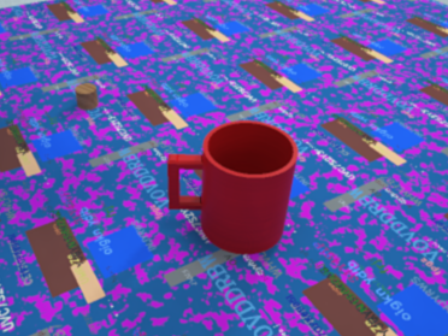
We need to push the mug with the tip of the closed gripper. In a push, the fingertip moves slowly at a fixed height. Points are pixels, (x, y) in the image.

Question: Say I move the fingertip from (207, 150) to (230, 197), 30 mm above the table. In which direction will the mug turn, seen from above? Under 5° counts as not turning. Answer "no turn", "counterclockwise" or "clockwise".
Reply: counterclockwise
